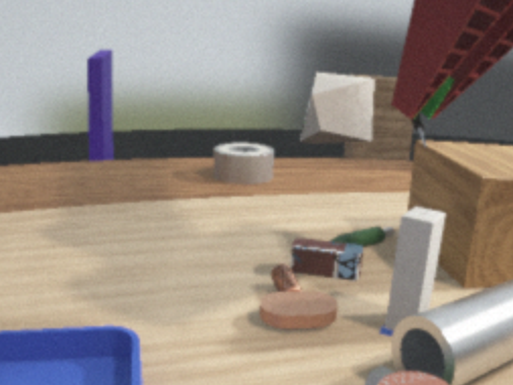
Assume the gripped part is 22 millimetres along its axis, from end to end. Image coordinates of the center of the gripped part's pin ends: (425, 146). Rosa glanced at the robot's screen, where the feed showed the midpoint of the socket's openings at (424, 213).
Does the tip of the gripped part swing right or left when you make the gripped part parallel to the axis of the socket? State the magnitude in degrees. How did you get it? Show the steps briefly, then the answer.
Tip at (425, 146)
10 mm back along its center line: (417, 121)
If it were straight, that would be at (429, 120)
The difference has a component of 11.4 px left
At about 2.63 px/mm, that's 11.4 / 2.63 = 4.3 mm
Its rear end leans asin(4.3 / 10) = 25° that way, so its tip points right
Answer: Left, 25°
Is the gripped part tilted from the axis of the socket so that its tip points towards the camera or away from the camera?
Towards
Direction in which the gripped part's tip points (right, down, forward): [0.30, 0.95, 0.10]
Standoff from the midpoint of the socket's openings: 26.2 mm
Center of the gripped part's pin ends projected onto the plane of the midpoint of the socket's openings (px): (416, 211)
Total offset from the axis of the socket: 3.7 mm
